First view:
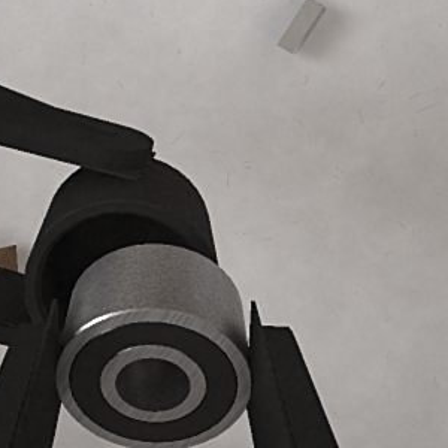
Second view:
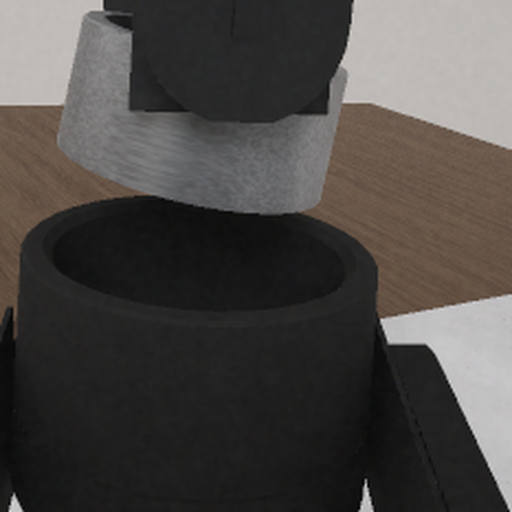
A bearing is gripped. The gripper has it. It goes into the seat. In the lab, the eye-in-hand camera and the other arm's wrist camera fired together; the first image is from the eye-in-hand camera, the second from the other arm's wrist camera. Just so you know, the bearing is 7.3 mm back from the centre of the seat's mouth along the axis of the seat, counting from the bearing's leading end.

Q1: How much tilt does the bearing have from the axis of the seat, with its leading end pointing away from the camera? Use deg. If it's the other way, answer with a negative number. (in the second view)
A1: 0
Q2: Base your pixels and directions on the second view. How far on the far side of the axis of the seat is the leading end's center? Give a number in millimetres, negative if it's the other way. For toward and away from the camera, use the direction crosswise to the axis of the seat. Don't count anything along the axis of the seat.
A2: 6.3
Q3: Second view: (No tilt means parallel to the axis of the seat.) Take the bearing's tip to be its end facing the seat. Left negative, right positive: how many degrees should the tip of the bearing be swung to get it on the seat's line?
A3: 9°
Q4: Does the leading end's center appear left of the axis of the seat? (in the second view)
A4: Yes
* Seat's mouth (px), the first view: (122, 291)
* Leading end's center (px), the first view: (156, 314)
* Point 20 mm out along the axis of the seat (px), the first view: (114, 365)
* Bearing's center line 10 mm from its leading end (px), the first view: (154, 360)
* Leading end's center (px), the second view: (188, 163)
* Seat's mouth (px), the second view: (199, 245)
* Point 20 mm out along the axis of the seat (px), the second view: (210, 63)
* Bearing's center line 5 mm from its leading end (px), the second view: (198, 122)
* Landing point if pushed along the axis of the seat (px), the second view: (185, 225)
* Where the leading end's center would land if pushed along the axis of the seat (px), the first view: (156, 290)
